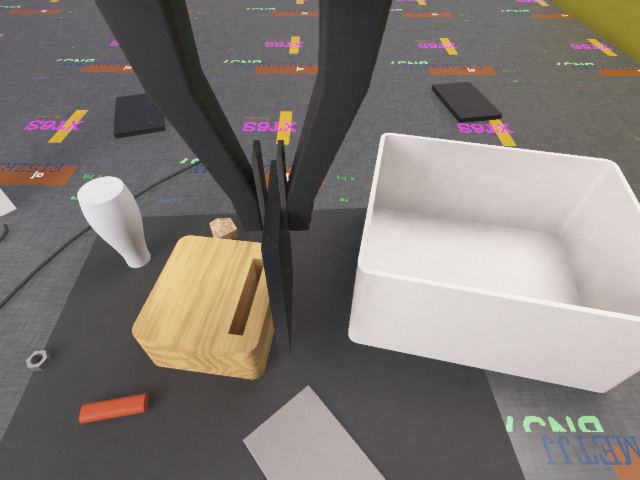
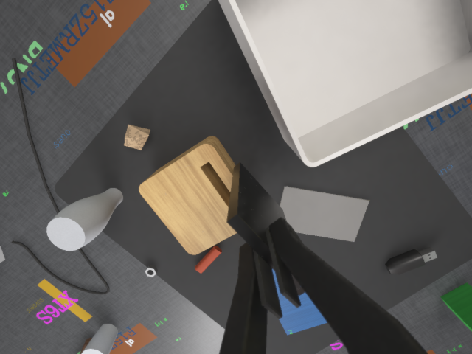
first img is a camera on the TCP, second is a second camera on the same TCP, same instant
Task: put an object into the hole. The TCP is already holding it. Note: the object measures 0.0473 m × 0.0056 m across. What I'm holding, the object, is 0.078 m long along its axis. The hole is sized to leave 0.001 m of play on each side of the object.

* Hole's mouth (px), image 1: (248, 293)
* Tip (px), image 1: (286, 311)
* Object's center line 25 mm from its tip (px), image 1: (283, 284)
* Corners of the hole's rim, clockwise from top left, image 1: (252, 258), (265, 259), (242, 335), (227, 333)
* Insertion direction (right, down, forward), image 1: [-0.01, 0.68, 0.73]
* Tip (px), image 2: (258, 188)
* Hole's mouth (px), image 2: (223, 192)
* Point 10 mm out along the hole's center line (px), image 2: (222, 197)
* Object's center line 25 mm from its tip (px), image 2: (261, 203)
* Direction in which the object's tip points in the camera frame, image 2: [0.03, -0.32, 0.95]
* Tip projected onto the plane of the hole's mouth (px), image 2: (258, 187)
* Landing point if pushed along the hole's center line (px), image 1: (286, 315)
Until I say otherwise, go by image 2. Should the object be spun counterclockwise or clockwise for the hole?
Clockwise
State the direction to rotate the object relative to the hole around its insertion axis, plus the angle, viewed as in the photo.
clockwise, 9°
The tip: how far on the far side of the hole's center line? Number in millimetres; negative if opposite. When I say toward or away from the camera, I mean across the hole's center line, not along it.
-4.5
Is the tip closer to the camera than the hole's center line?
Yes
